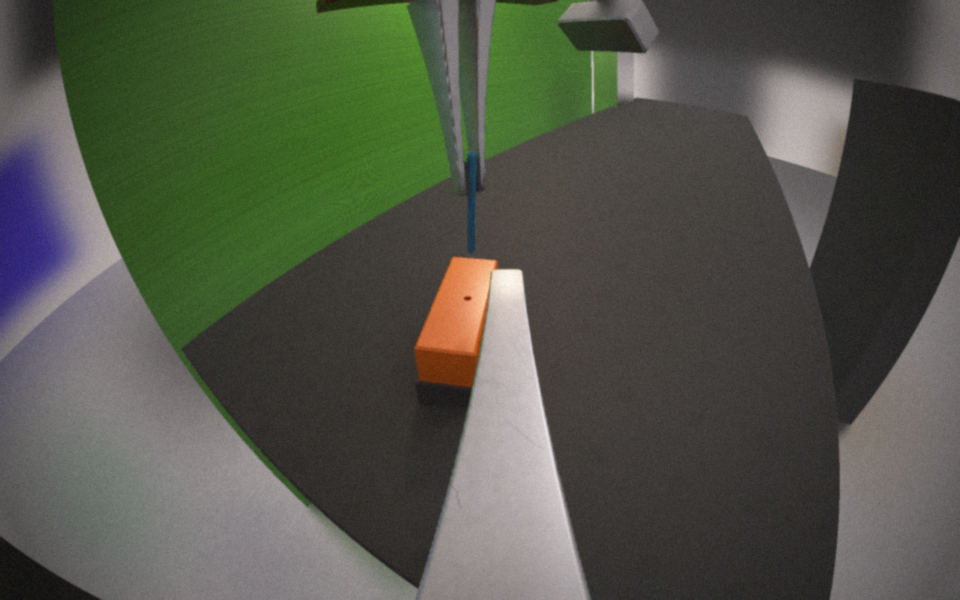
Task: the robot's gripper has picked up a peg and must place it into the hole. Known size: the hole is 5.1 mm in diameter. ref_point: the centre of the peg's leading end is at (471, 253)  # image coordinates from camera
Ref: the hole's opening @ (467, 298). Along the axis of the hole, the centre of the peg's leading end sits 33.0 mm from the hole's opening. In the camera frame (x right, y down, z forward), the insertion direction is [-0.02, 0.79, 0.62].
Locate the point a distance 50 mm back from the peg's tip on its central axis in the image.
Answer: (471, 180)
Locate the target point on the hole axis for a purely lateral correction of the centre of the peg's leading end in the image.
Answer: (466, 254)
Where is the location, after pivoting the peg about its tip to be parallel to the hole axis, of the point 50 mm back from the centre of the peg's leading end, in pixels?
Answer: (470, 175)
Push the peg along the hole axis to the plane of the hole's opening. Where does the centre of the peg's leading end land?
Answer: (471, 297)
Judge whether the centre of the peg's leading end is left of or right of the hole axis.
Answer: Right
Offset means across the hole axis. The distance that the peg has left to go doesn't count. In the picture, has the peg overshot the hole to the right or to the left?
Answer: It has overshot to the right.
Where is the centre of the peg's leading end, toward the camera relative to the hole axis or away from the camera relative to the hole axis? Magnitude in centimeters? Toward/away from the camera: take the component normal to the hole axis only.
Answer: Away, 0.1 cm
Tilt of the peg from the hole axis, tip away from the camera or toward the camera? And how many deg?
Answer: Away, 8°
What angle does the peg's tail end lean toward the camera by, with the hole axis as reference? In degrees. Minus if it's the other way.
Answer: +8
